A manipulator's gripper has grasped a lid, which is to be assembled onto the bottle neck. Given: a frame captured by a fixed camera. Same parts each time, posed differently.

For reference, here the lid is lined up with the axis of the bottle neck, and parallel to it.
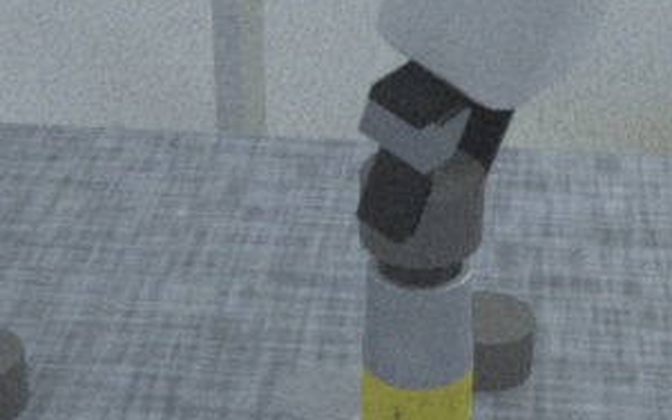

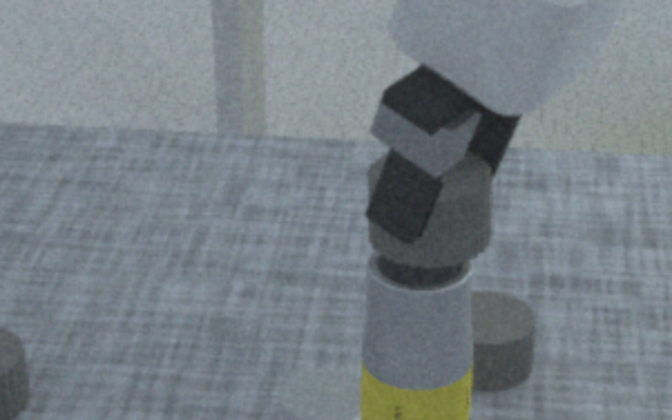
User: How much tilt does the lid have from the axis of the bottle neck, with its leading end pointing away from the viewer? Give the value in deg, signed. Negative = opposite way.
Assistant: -1.5
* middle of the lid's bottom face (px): [429, 237]

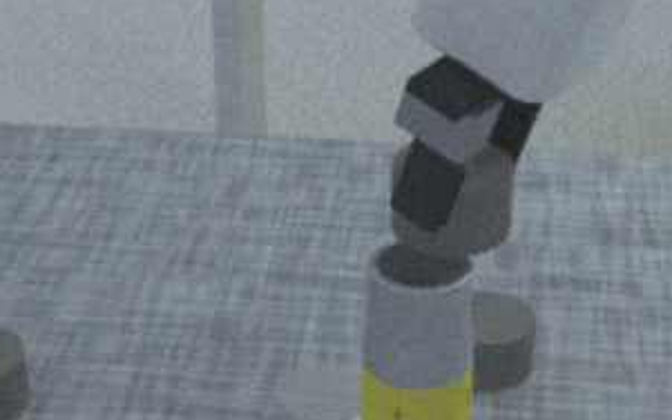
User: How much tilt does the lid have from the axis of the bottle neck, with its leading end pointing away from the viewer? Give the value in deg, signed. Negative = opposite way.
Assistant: 0.0
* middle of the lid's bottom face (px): [450, 226]

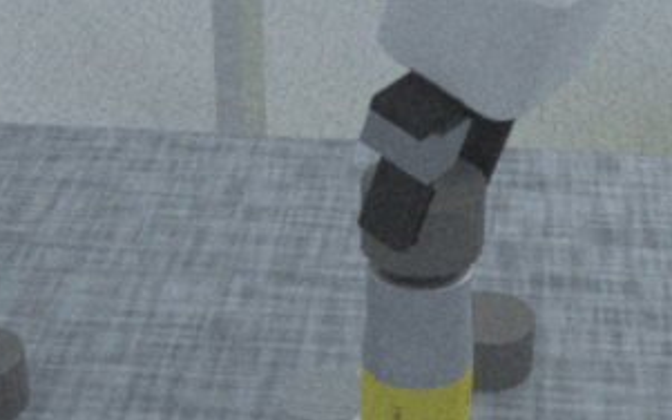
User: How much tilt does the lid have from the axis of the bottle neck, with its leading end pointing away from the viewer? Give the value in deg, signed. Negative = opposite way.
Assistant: 0.1
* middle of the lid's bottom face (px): [421, 244]

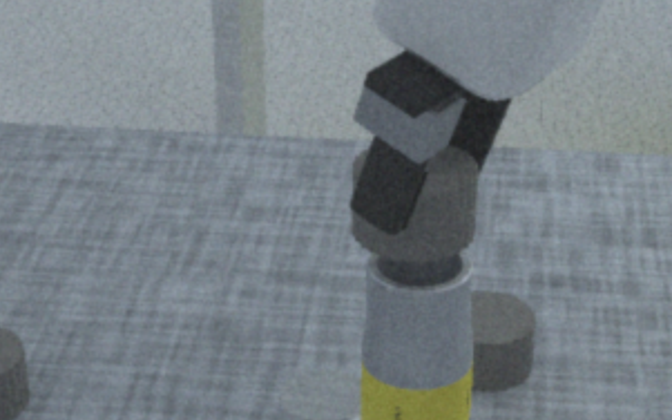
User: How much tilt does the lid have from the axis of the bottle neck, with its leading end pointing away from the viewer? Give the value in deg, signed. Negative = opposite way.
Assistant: -1.4
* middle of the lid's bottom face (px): [413, 231]
